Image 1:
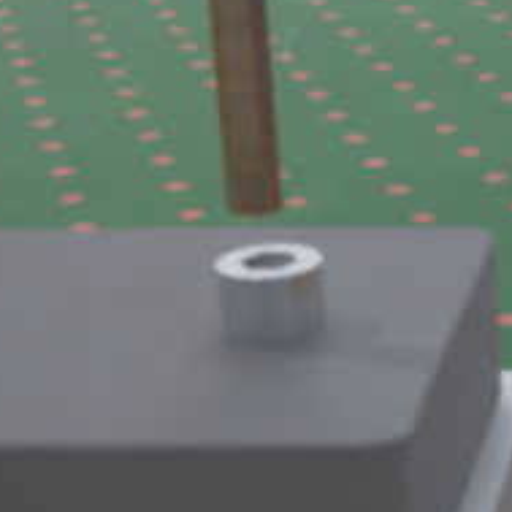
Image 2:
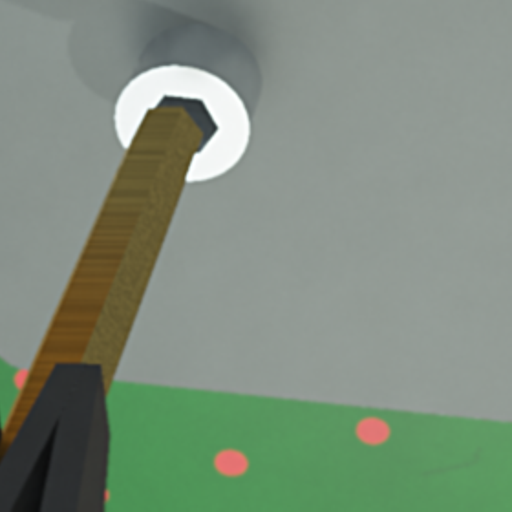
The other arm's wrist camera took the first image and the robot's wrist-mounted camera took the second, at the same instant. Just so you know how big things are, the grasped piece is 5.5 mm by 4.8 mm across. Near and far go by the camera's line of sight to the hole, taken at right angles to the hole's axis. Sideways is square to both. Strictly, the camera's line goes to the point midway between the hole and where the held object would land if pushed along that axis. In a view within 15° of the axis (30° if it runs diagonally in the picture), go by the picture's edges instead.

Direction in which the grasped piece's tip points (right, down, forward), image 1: [0.00, 0.95, 0.31]
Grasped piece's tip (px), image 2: [168, 131]
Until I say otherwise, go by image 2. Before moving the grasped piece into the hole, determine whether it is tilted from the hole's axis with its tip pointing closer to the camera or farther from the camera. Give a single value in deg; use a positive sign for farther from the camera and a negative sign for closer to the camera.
0
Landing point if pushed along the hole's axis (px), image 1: [260, 271]
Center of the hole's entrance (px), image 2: [182, 124]
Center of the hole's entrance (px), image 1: [268, 261]
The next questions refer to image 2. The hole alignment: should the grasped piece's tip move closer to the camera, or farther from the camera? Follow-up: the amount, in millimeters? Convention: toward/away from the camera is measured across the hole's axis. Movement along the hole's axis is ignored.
3 mm farther
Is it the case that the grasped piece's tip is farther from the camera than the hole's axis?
No
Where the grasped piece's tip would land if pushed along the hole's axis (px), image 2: [185, 91]
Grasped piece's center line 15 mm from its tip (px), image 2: [124, 241]
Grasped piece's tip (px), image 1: [255, 212]
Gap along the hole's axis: 6 mm
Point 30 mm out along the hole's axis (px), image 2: [92, 355]
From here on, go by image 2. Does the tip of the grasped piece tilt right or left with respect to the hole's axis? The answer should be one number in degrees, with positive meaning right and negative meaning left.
0
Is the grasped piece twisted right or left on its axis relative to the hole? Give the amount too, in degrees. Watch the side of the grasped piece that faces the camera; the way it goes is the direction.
7 degrees left
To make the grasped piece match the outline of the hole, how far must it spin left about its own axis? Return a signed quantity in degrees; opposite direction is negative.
-7
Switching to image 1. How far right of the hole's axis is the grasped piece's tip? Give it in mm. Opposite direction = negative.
-1
